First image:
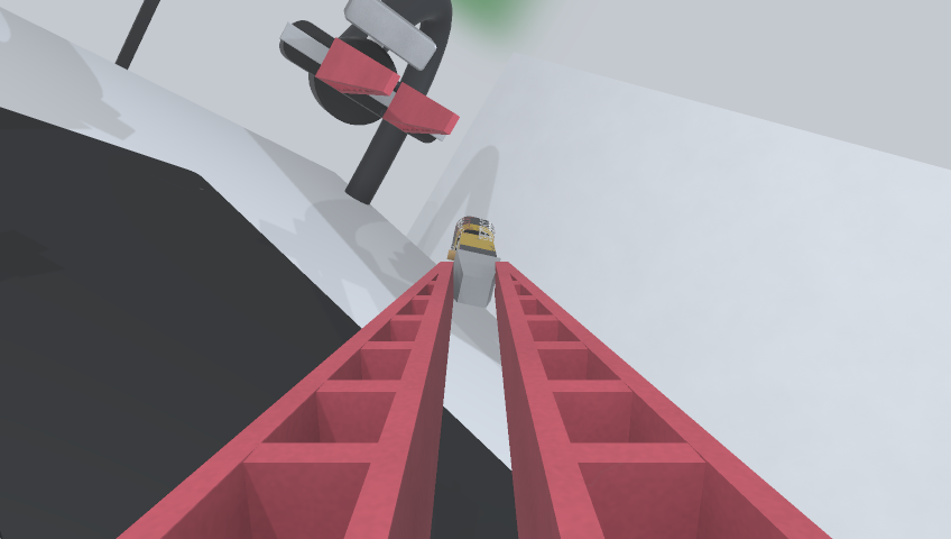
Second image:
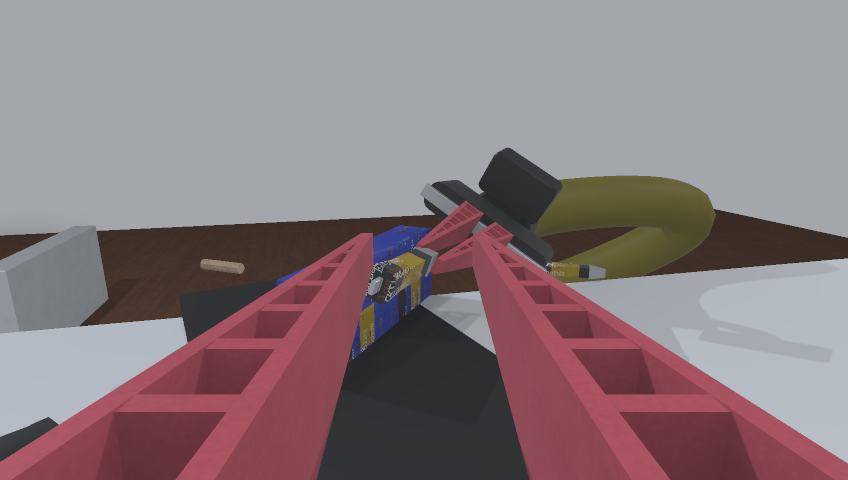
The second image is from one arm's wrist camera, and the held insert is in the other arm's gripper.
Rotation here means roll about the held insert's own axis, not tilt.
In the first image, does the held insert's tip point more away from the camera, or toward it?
away
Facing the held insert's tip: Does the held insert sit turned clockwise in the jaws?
no
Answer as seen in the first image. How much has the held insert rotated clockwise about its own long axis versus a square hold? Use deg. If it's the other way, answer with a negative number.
12.5
